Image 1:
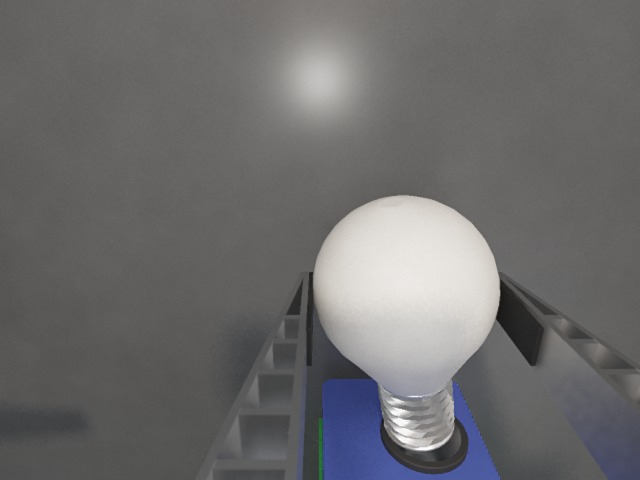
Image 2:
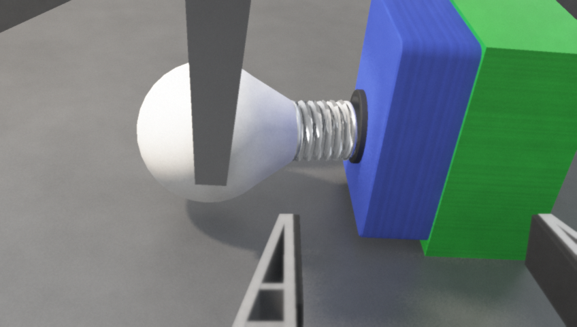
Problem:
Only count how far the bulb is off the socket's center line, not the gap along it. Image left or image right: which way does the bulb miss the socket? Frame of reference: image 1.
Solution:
Image left
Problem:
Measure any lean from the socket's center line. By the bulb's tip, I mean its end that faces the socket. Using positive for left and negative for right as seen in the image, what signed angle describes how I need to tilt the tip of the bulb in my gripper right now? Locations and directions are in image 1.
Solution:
9.5°
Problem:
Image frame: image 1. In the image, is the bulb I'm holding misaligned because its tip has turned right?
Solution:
Yes
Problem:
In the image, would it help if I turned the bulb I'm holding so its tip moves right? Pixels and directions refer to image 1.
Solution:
No
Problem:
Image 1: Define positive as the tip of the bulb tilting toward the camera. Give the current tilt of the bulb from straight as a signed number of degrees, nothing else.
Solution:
-5.1
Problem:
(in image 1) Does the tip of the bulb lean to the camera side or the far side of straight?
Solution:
It leans to the far side, by 5.1°.
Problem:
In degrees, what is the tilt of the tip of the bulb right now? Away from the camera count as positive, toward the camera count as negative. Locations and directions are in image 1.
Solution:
+5.1°
